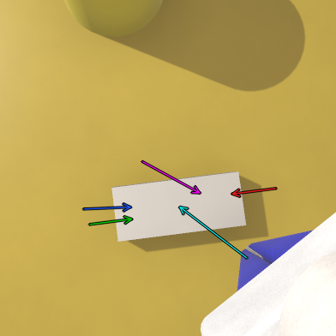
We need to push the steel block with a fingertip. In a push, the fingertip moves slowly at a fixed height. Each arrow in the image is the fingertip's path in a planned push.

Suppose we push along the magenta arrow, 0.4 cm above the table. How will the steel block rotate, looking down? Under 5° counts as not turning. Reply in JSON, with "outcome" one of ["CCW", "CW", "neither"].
{"outcome": "CW"}

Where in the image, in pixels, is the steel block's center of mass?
[177, 205]

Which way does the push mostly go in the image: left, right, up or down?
right

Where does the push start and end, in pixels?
From [142, 161] to [199, 192]
